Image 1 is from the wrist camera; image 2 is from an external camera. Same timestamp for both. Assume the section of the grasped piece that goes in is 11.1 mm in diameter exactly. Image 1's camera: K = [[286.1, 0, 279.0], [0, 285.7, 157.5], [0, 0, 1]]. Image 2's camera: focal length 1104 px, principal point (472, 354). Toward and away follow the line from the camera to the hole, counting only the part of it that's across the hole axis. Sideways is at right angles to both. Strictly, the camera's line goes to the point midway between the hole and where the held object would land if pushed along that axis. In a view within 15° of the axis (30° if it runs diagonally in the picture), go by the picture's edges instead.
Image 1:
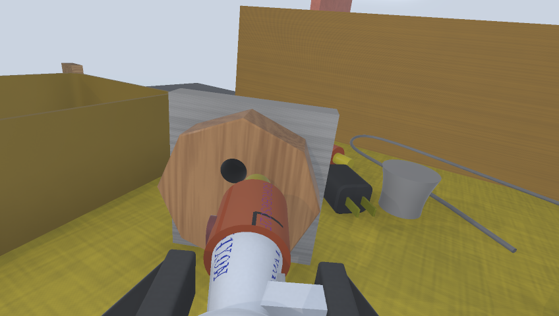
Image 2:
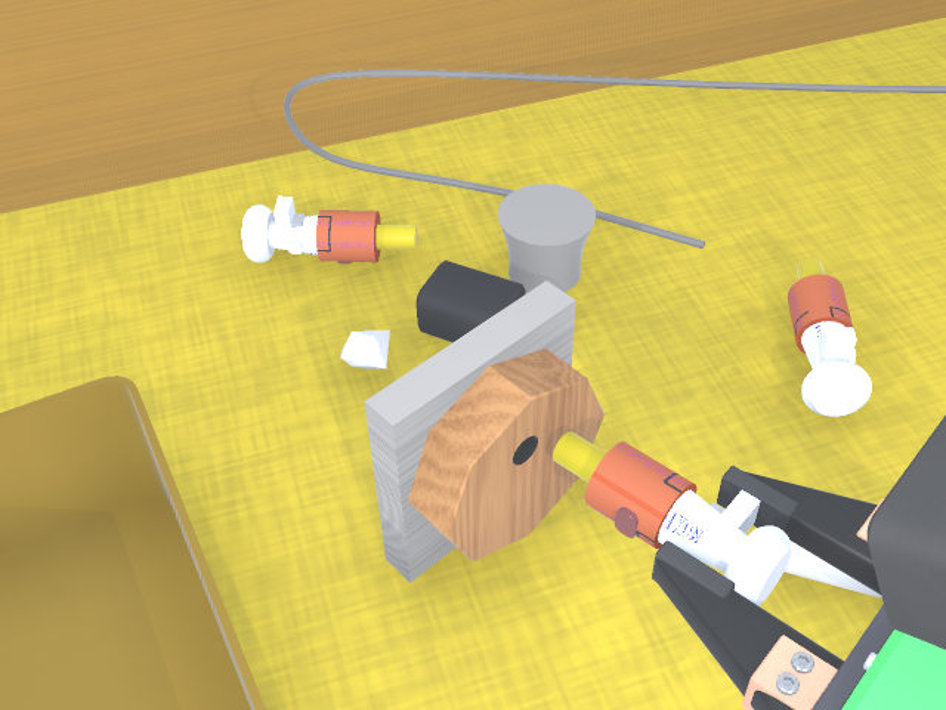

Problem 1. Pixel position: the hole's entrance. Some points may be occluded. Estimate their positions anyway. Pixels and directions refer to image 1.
(233, 171)
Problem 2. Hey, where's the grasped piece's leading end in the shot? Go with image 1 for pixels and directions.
(257, 185)
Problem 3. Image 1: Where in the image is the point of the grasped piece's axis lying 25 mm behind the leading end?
(252, 221)
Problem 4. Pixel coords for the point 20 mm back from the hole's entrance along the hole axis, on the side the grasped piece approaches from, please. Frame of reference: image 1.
(219, 193)
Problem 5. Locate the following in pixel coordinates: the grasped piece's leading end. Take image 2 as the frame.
(562, 445)
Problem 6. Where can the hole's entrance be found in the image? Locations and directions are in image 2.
(525, 450)
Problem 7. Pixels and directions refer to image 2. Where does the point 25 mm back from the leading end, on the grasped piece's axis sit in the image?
(626, 485)
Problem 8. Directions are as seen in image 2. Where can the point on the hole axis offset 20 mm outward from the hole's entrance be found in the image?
(570, 487)
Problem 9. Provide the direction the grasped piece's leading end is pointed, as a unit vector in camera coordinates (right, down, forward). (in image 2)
[-0.76, -0.46, 0.46]
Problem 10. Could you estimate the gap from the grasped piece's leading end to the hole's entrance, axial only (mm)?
6 mm
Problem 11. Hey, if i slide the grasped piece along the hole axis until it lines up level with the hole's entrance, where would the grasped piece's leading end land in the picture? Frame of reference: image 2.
(550, 436)
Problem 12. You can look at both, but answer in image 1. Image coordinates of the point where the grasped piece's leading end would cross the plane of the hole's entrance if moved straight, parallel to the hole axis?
(259, 179)
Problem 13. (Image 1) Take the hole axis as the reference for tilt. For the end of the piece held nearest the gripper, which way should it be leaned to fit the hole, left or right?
left
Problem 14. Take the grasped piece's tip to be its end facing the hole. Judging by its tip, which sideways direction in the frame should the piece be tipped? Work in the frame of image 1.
Right
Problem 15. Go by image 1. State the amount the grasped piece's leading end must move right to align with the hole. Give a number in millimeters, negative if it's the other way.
-11
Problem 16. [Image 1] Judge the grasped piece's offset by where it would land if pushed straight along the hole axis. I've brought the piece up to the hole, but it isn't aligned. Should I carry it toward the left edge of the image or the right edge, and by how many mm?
The left edge, 11 mm
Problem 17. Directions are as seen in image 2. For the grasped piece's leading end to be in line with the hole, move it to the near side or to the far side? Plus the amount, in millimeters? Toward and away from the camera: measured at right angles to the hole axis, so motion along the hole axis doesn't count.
Near side, 8 mm
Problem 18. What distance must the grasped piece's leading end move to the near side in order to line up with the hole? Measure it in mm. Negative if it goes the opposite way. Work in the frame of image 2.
8
